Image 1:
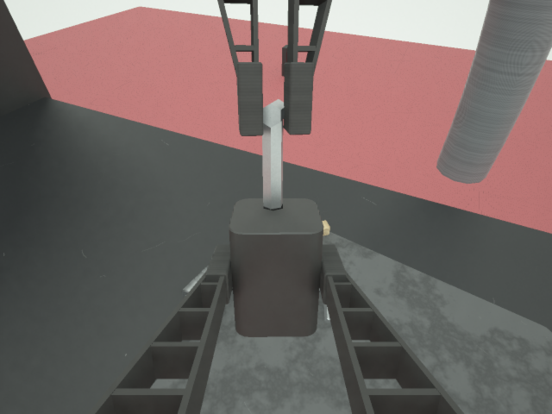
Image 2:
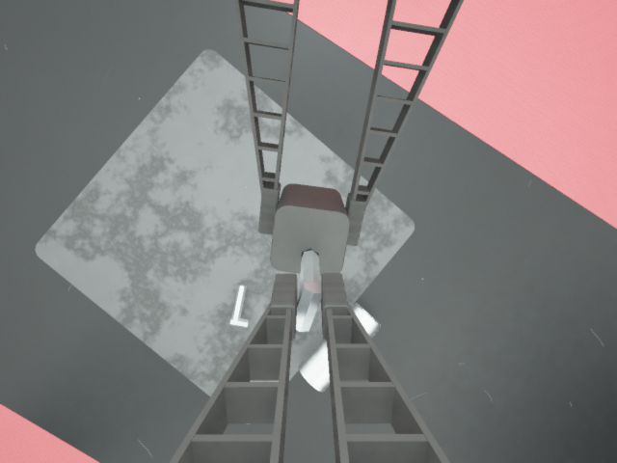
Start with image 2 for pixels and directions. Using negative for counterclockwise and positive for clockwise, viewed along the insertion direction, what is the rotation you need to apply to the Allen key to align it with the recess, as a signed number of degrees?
-10°
